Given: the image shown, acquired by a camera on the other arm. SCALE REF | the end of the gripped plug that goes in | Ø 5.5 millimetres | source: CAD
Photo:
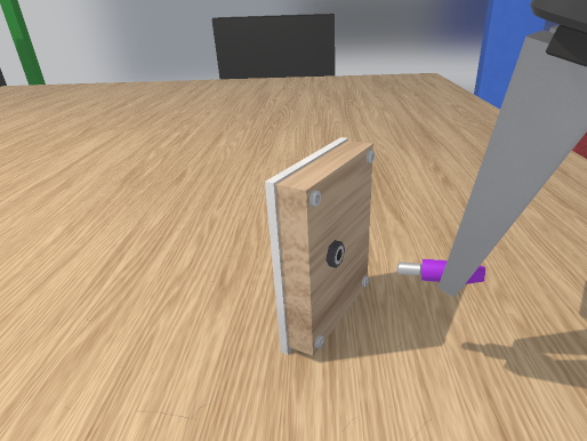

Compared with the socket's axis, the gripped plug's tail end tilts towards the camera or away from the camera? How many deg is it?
5° away

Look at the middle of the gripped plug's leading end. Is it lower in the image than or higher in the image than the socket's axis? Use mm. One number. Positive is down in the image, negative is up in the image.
-1.0

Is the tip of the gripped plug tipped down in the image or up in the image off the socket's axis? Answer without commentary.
down

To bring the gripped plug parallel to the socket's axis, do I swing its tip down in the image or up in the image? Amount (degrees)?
10° up

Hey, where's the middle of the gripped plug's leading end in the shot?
(397, 267)

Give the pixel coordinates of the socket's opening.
(339, 255)

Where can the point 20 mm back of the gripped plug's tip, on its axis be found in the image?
(443, 271)

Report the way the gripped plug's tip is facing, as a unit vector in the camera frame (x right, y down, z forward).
[-0.94, -0.05, 0.34]

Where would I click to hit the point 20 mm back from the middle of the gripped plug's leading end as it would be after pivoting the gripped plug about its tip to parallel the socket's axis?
(441, 279)

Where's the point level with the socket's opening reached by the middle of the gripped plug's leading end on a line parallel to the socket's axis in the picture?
(340, 253)
